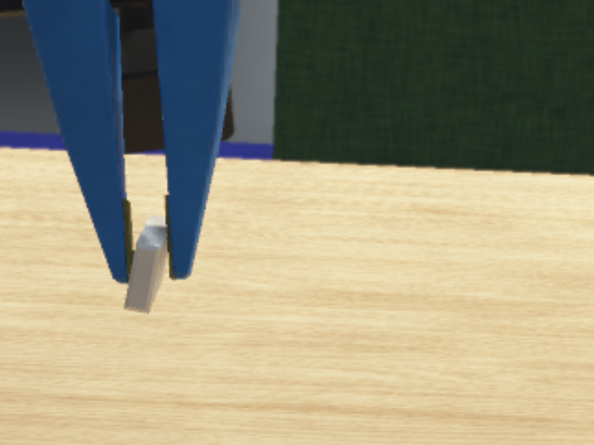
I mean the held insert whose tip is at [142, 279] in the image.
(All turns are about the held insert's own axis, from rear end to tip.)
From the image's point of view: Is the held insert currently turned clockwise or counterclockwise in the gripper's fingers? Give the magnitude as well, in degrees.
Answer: Clockwise, 15.6 deg

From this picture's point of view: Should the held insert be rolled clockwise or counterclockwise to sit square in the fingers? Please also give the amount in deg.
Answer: Counterclockwise, 15.6 deg
